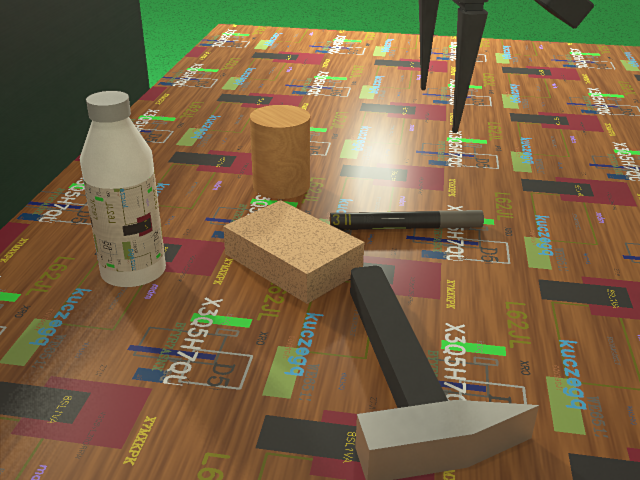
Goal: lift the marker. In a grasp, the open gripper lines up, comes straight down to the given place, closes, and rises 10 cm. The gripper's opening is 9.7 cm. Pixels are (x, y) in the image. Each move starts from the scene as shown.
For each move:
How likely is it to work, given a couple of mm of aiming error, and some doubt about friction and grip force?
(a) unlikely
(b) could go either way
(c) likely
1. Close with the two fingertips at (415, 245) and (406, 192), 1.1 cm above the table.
b
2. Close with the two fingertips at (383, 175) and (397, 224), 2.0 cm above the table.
a
